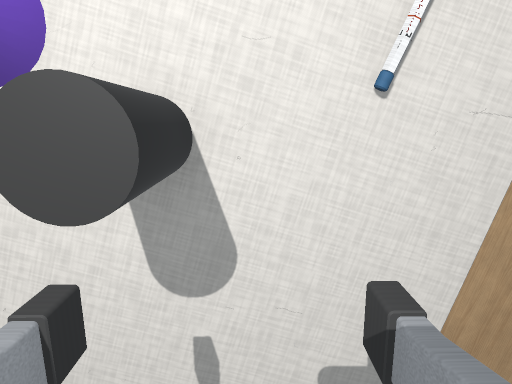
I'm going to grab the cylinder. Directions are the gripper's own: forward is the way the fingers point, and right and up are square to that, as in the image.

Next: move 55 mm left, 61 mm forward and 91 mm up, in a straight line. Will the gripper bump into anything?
Yes

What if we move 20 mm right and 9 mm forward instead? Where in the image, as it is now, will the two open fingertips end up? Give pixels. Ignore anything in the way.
[152, 302] and [411, 299]

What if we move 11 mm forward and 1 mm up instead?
[98, 296] and [354, 294]
